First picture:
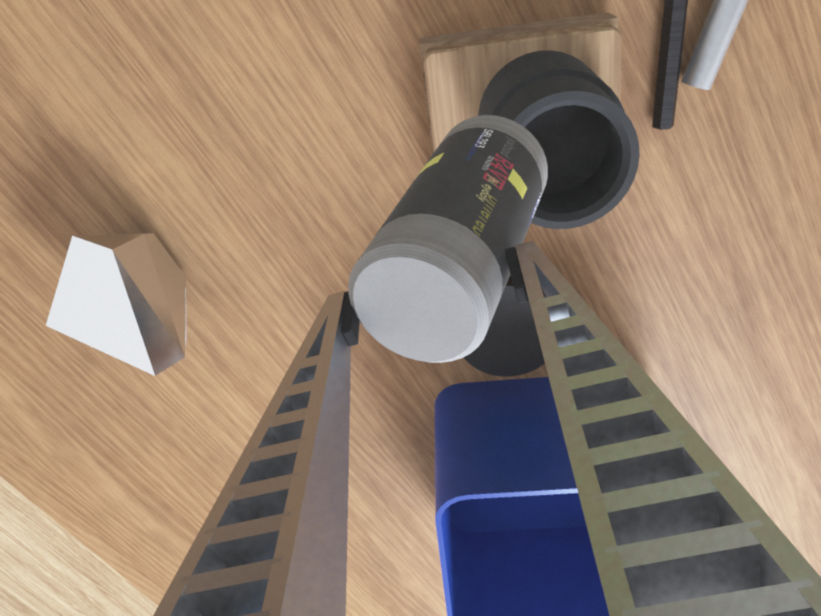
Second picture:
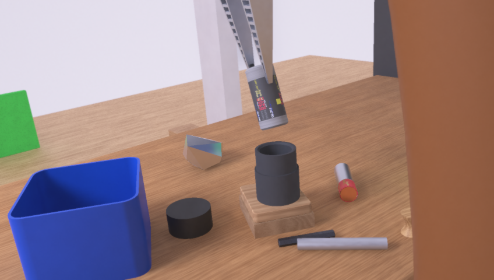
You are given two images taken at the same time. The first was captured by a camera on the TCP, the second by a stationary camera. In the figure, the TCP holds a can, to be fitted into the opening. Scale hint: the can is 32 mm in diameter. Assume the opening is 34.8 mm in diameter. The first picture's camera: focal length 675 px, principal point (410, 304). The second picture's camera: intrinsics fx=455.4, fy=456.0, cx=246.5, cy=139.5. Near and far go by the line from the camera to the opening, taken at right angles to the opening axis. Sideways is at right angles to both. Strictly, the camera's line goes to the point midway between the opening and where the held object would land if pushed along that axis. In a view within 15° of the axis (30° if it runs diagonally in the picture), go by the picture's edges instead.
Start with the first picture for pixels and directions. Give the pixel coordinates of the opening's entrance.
(567, 163)
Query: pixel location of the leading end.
(493, 165)
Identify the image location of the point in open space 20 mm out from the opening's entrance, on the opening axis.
(579, 186)
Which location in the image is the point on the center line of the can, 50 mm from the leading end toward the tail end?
(440, 262)
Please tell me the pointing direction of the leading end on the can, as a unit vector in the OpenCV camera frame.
[0.33, -0.60, 0.73]
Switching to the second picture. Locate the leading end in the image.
(274, 127)
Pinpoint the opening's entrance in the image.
(275, 148)
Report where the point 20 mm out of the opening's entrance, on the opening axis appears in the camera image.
(274, 130)
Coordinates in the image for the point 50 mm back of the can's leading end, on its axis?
(263, 83)
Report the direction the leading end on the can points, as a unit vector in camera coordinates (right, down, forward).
[0.26, 0.96, 0.03]
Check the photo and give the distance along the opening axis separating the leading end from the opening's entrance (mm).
15.6 mm
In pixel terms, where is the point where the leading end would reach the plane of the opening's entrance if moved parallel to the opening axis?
(275, 140)
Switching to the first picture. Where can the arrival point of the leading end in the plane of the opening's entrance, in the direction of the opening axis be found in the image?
(489, 149)
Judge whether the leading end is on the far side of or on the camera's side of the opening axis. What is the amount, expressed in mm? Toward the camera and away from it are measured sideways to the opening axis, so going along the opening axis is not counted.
camera's side, 14.4 mm
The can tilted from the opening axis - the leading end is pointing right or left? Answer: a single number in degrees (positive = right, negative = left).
20
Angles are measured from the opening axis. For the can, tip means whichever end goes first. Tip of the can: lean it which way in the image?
Left
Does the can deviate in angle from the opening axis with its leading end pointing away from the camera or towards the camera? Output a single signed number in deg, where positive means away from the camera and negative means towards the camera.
0
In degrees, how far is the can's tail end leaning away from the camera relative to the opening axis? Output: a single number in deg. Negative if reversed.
0
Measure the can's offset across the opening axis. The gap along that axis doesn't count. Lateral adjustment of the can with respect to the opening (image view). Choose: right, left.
Right
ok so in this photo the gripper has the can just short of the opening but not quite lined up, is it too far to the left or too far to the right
too far to the left
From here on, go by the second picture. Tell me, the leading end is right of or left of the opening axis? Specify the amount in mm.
right, 0.9 mm
